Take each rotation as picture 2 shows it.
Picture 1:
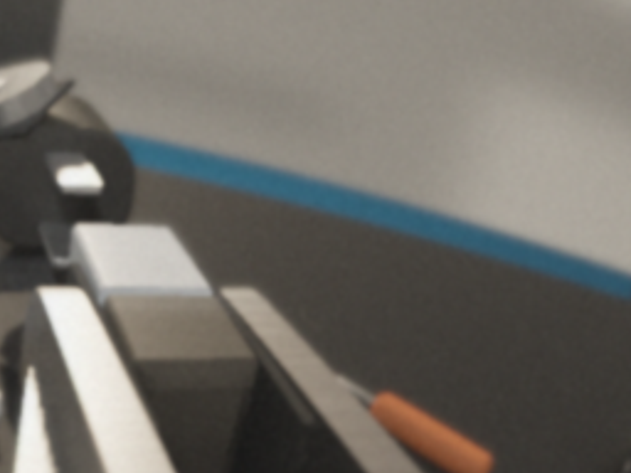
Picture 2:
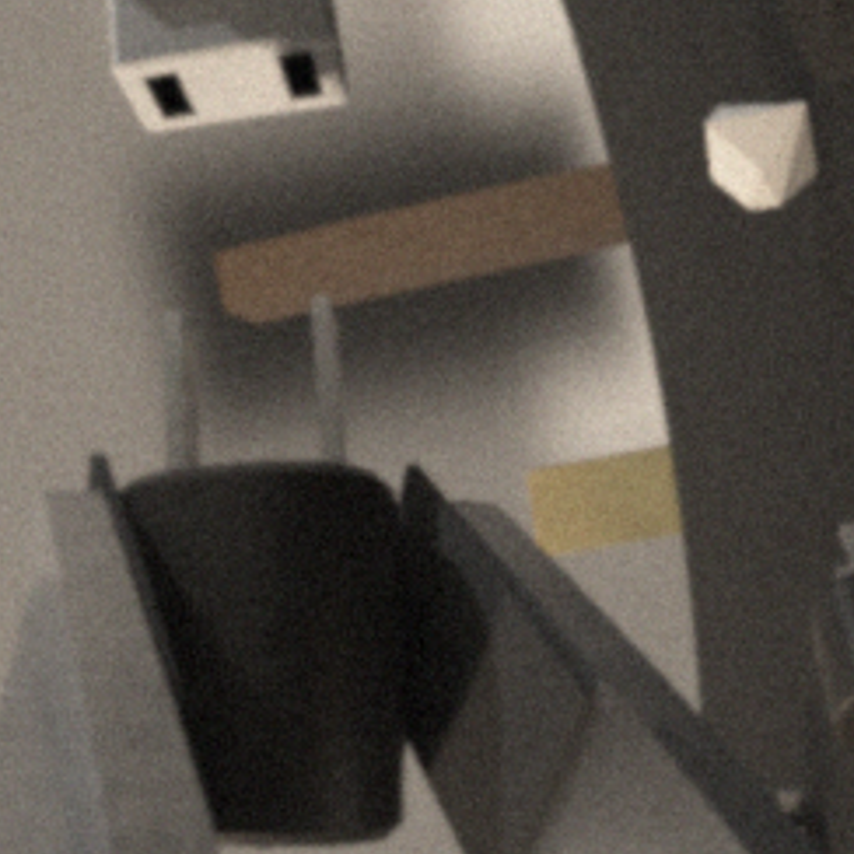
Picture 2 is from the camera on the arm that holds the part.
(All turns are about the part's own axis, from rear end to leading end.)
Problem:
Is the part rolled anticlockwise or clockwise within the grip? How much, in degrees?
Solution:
anticlockwise, 27°
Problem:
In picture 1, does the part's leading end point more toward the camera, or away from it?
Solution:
toward
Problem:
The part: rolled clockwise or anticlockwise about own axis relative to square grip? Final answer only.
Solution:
anticlockwise
